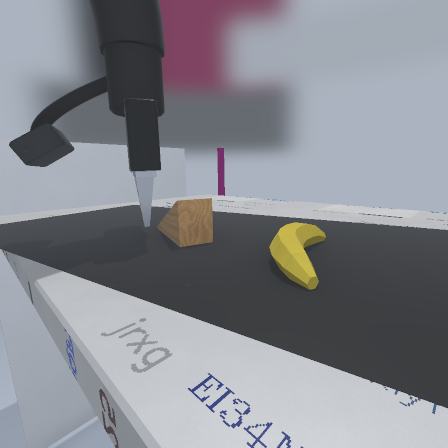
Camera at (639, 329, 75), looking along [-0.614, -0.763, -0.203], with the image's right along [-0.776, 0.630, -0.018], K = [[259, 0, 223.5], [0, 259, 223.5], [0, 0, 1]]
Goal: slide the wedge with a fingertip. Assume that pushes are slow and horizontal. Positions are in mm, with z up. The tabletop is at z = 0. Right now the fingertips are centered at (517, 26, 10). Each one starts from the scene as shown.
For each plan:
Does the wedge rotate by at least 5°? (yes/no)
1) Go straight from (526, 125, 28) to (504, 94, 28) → no
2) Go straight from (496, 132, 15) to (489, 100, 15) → no
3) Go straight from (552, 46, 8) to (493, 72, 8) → no
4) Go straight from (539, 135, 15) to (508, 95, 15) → no
